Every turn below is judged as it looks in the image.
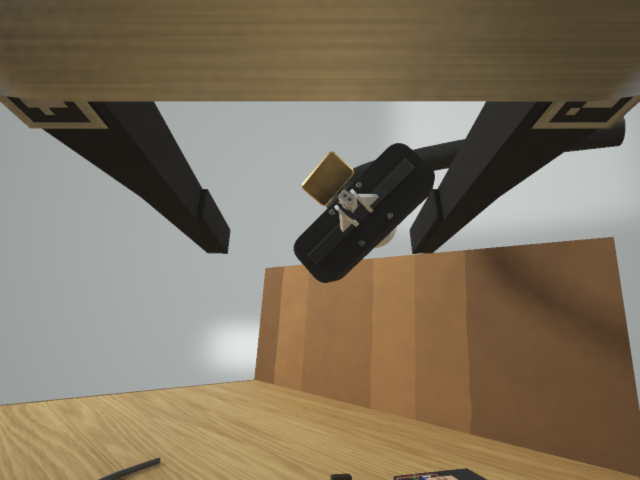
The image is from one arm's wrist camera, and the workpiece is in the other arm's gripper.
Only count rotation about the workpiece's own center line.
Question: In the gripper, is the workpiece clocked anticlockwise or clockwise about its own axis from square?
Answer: Anticlockwise
